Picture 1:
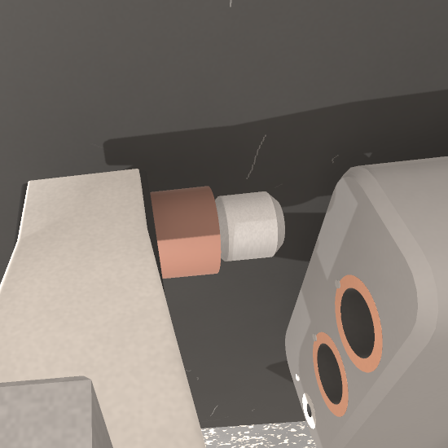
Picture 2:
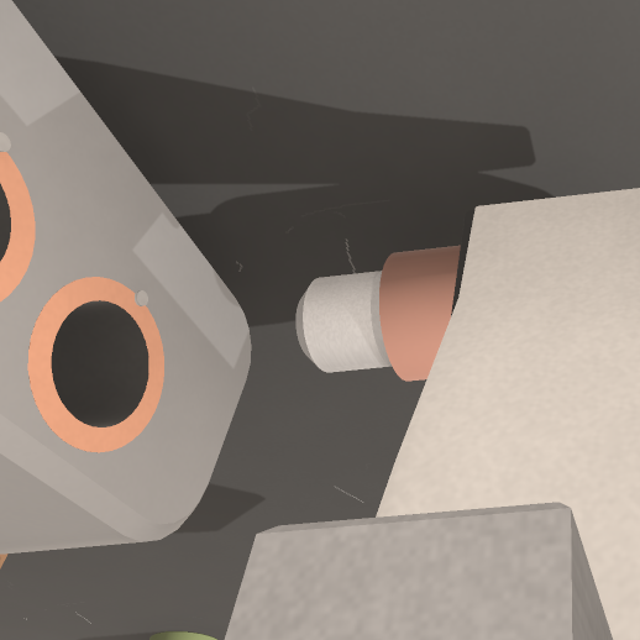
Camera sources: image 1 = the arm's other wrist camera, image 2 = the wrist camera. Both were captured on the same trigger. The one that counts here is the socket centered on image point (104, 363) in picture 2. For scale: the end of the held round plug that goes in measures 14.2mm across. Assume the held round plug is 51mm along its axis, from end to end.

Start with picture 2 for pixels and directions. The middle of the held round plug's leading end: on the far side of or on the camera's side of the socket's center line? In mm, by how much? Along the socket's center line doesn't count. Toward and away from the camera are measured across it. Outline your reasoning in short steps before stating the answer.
Picture 2: tip at (312, 326), socket at (104, 363)
Picture 1: tip at (277, 223), socket at (356, 322)
Let g be the gap along the axis, d the offset away from picture 2's camera, and s the offset downward in picture 2
s ≈ -2.0 mm
In picture 2 it looks 25.6 mm out along the axis: 0.78 g + 0.63 d + 0.01 s = 25.6
In picture 1 it looks -22.2 mm across the axis (down is positive): -0.94 d + 0.33 s = -22.2
Solving: g = 14.3 mm, d = 22.9 mm
=> 22.9 mm to the far side
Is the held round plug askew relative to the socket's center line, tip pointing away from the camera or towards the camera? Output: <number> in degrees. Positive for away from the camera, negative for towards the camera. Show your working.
Tip at (312, 326)
10 mm back along its center line: (377, 319)
If it were straight, that would be at (377, 319)
The difference has a component of 0.0 px away from the camera
At about 2.52 px/mm, that's 0.0 / 2.52 = 0.0 mm
Its rear end leans asin(0.0 / 10) = 0° that way
=> 0
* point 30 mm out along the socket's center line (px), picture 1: (215, 334)
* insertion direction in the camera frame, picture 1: [0.99, -0.10, -0.07]
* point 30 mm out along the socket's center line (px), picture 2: (351, 337)
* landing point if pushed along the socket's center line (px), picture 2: (219, 336)
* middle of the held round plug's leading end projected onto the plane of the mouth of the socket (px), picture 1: (346, 216)
